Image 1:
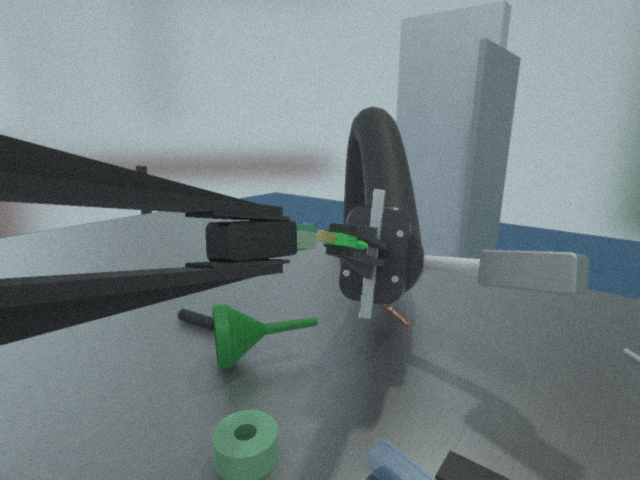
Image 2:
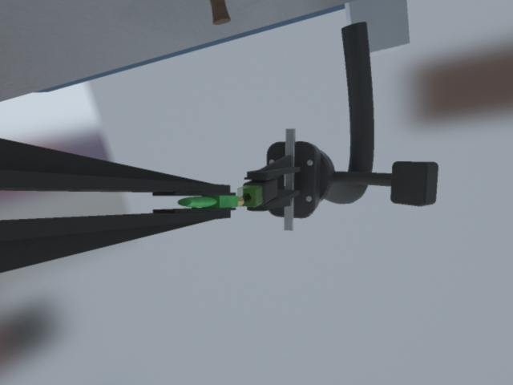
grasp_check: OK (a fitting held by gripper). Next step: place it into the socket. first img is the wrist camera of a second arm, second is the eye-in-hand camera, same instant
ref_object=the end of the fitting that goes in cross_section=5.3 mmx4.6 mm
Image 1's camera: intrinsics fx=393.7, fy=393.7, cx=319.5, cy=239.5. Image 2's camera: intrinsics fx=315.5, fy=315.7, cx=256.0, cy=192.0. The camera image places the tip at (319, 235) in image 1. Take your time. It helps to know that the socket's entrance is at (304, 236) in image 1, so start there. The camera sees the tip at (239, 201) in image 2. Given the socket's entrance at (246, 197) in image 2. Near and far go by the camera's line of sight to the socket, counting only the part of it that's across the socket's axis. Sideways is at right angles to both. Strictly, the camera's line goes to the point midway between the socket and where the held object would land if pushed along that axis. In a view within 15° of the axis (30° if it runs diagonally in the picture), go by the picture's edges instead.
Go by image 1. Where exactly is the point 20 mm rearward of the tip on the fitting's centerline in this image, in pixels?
(339, 240)

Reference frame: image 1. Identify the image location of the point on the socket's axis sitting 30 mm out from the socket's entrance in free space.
(342, 233)

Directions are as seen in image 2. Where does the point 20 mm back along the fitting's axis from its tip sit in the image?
(221, 201)

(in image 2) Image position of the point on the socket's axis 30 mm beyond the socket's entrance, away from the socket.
(226, 208)

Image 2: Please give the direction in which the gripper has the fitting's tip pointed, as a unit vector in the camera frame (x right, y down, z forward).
[0.39, 0.02, 0.92]

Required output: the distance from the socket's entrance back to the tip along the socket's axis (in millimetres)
11

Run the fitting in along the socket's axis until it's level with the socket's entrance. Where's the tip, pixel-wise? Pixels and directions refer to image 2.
(246, 197)

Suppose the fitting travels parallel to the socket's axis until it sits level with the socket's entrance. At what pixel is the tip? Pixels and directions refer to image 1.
(304, 236)

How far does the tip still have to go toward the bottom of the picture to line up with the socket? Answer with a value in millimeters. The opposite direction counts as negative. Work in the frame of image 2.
0

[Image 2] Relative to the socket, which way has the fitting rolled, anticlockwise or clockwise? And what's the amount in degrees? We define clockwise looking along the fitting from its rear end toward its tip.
4° anticlockwise

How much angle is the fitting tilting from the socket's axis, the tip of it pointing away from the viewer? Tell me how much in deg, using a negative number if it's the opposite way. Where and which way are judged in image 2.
-1

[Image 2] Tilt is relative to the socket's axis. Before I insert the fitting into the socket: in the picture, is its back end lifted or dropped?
Lifted

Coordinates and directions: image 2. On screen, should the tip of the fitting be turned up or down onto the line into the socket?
up
